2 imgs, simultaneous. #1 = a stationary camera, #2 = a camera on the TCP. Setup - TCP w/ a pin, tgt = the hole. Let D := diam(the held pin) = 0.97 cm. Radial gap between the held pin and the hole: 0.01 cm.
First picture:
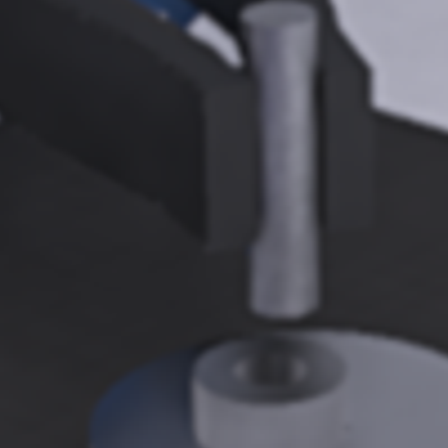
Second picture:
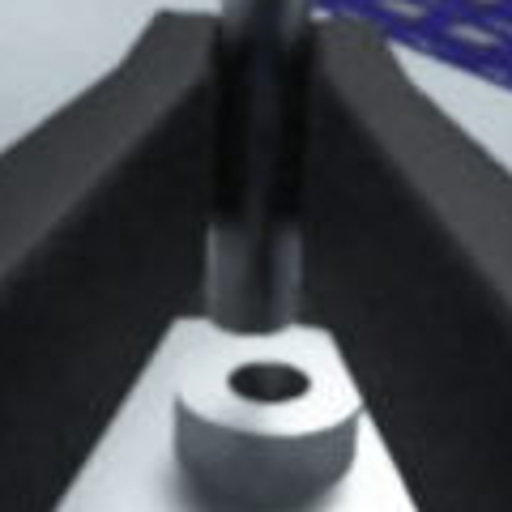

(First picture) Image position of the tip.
[283, 301]
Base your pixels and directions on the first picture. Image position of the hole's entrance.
[270, 369]
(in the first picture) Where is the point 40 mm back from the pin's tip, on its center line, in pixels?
[279, 29]
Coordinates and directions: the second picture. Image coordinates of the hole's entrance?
[269, 382]
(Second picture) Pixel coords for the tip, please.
[250, 316]
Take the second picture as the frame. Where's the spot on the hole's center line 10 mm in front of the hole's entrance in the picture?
[273, 308]
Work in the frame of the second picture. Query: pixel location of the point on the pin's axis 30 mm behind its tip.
[264, 67]
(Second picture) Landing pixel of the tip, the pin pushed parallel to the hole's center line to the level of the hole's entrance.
[247, 386]
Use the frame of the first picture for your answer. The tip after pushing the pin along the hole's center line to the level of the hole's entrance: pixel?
[284, 363]
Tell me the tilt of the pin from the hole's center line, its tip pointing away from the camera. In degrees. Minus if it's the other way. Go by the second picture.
0
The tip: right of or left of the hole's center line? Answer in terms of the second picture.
Left
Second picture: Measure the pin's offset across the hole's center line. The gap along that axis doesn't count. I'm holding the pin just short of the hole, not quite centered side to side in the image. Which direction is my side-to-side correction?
Rightward.
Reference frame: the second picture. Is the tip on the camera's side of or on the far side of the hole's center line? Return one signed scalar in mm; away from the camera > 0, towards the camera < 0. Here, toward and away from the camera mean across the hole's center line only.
-1.3
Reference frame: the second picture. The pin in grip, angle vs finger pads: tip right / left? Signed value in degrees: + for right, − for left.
0
